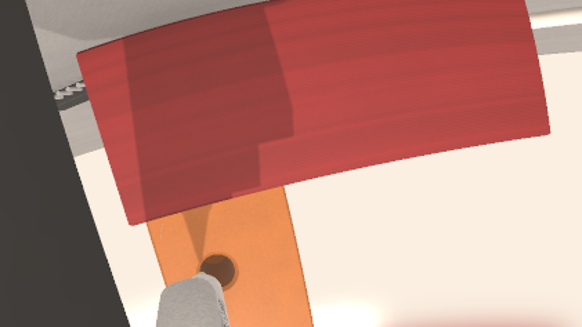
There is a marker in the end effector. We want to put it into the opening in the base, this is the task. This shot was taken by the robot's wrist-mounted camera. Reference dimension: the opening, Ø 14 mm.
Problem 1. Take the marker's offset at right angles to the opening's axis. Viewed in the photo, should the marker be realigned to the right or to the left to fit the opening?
Right
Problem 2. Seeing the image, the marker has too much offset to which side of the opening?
The left
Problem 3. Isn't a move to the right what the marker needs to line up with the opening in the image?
Yes
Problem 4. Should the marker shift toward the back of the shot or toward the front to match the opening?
Toward the back
